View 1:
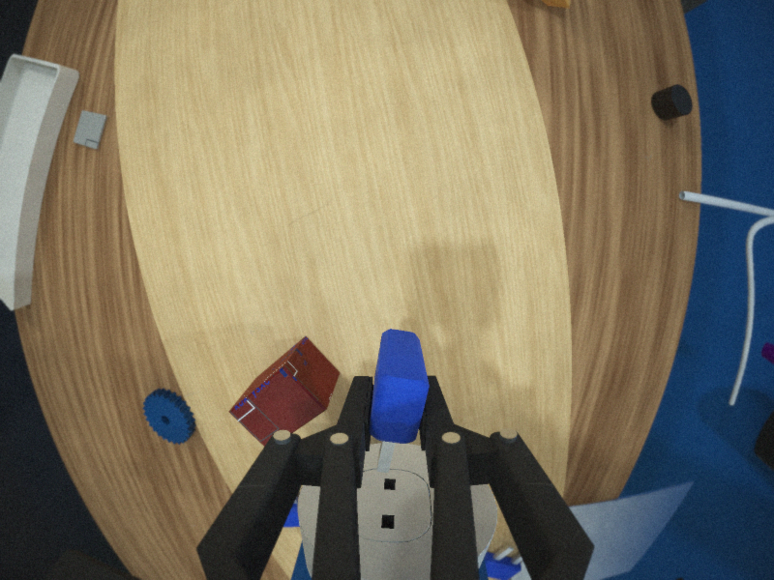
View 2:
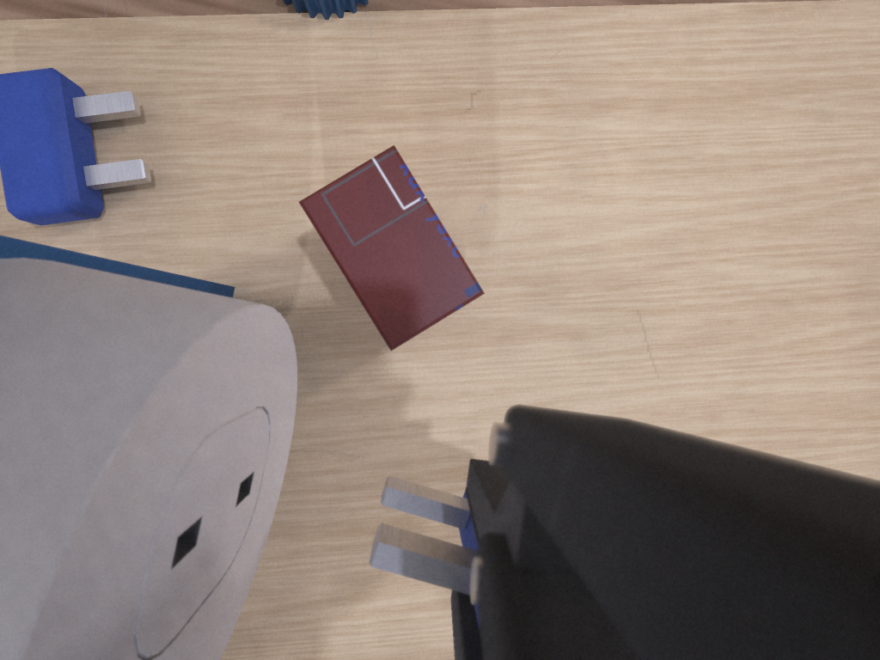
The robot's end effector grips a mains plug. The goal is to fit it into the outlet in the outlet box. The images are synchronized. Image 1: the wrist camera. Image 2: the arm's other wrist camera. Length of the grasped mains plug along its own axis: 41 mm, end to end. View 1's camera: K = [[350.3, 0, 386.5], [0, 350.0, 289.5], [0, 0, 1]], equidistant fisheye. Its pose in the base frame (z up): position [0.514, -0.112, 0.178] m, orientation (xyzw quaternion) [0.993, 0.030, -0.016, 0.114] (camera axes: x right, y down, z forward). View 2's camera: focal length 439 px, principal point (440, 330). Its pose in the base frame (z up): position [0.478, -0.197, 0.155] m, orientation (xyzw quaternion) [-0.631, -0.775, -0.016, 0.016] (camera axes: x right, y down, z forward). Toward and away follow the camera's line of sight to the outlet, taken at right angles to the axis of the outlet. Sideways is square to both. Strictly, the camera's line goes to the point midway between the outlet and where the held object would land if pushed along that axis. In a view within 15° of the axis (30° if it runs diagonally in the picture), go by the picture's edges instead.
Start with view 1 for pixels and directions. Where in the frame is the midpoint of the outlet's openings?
(388, 502)

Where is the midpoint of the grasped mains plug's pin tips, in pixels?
(383, 448)

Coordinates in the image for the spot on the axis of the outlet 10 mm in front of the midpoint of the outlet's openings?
(390, 485)

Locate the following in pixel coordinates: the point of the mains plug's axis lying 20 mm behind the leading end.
(392, 404)

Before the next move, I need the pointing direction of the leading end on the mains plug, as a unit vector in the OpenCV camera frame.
[-0.16, 0.96, 0.21]

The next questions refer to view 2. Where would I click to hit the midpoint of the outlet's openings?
(220, 511)

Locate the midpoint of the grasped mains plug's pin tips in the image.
(379, 512)

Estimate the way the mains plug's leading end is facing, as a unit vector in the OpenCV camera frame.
[-0.95, -0.31, -0.06]

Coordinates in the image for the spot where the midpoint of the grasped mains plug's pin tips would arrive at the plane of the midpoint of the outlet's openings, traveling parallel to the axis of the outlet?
(231, 484)

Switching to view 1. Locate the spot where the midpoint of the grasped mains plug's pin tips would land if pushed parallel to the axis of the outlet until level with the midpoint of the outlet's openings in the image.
(380, 497)

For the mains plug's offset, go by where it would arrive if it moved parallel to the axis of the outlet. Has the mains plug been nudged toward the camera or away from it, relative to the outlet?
Away from it

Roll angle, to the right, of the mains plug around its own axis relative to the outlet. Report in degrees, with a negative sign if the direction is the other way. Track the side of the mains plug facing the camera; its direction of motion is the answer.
1

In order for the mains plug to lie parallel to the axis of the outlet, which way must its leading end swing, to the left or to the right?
Right

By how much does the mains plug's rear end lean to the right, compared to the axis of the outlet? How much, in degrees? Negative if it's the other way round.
6

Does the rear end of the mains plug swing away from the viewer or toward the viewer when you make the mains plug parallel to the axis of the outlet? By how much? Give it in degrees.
Toward, 1 deg

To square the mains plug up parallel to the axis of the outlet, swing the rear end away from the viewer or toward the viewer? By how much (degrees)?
Toward, 1 deg
